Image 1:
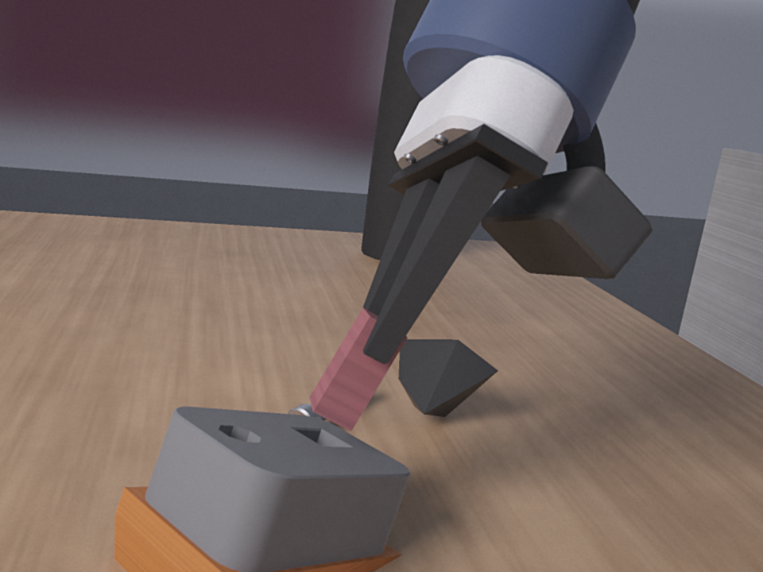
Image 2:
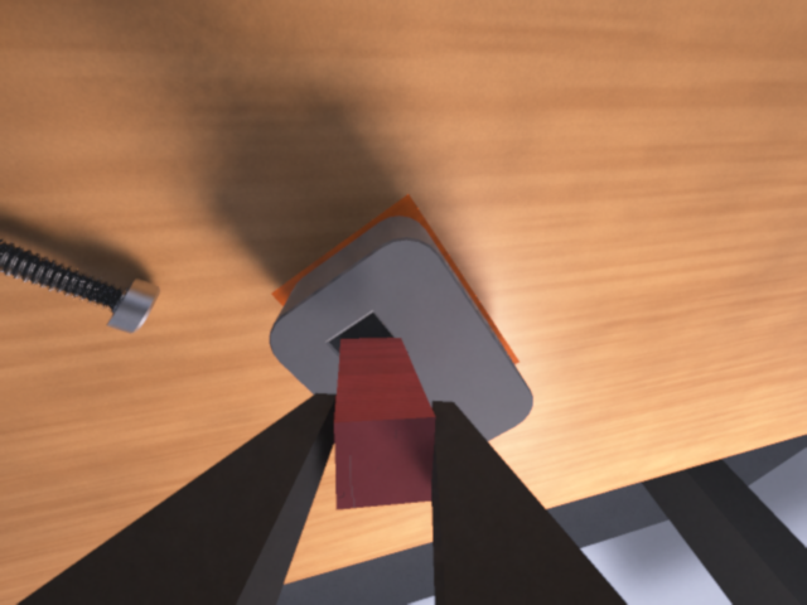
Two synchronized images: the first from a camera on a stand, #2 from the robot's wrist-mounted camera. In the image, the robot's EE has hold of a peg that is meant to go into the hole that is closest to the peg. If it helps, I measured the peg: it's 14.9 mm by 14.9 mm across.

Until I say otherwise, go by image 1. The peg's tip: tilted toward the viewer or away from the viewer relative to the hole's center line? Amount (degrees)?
away, 1.4 deg
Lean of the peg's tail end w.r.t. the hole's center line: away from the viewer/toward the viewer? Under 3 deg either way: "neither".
neither
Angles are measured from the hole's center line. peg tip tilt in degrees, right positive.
-11.8
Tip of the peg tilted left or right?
Left
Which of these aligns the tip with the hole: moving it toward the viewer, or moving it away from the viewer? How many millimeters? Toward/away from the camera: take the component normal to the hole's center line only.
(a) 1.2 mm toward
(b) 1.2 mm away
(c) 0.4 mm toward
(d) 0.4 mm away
b
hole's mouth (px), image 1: (321, 437)
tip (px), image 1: (329, 414)
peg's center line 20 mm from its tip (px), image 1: (359, 364)
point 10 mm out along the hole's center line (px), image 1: (331, 409)
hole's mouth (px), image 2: (367, 347)
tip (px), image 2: (371, 366)
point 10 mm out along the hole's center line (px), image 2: (366, 368)
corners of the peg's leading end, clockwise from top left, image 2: (340, 339), (401, 337), (399, 392), (341, 395)
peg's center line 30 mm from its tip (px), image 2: (381, 437)
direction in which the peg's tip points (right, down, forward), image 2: [-0.15, -0.23, 0.96]
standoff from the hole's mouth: 8.7 mm
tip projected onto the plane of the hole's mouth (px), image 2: (371, 348)
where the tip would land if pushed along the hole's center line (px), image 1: (321, 438)
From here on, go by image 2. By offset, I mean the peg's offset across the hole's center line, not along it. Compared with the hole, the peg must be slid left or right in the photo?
Left
